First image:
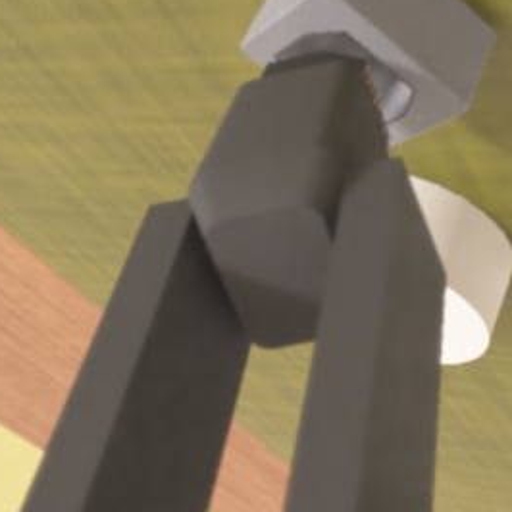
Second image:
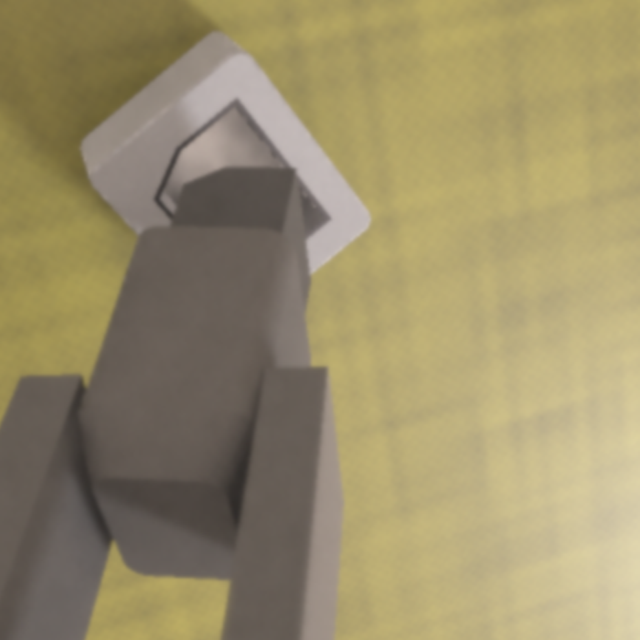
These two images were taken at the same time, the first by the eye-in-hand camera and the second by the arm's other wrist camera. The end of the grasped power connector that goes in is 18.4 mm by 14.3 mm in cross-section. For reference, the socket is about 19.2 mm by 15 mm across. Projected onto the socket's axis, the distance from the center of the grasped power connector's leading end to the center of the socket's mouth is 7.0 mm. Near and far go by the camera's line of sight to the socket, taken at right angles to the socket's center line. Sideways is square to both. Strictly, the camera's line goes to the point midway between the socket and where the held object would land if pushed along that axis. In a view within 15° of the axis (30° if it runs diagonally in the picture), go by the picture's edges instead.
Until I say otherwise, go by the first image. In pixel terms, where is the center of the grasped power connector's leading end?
(332, 108)
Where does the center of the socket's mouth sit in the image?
(351, 79)
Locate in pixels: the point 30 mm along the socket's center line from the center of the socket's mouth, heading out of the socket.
(274, 237)
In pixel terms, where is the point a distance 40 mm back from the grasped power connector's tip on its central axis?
(292, 250)
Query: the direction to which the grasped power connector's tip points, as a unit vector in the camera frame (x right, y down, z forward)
[-0.01, -0.51, 0.86]
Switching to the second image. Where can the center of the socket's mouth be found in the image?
(237, 200)
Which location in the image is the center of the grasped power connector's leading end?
(248, 224)
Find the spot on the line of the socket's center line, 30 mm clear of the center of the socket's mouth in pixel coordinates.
(291, 277)
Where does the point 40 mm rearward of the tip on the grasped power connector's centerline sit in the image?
(185, 481)
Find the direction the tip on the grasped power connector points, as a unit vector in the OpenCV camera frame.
[0.08, -0.77, 0.63]
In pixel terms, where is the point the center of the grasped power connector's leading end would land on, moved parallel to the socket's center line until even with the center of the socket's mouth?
(237, 209)
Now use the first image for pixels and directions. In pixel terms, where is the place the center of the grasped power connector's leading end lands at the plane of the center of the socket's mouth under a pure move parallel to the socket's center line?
(349, 74)
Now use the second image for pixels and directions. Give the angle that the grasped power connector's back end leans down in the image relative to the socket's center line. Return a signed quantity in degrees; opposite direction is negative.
23
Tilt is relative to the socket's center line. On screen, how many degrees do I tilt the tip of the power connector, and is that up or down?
23°, down
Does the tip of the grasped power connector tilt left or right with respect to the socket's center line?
Right
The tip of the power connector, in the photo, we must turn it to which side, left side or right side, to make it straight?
left
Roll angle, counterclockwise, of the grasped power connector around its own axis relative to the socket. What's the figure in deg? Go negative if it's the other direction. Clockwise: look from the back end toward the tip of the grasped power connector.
-30
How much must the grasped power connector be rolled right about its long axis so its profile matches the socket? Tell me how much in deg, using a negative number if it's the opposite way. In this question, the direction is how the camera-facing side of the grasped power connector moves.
-30
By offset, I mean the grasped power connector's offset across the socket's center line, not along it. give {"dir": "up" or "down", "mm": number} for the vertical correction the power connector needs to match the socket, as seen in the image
{"dir": "up", "mm": 1}
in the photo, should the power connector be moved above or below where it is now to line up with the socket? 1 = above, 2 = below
1
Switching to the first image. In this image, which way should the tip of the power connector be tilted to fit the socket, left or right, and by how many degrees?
Right, 4 degrees
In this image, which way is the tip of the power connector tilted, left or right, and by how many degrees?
Left, 4 degrees
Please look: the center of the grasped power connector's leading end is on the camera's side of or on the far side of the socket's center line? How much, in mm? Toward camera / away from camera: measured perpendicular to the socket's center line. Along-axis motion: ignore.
Camera's side, 1 mm
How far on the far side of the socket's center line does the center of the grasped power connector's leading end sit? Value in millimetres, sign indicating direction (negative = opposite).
-1
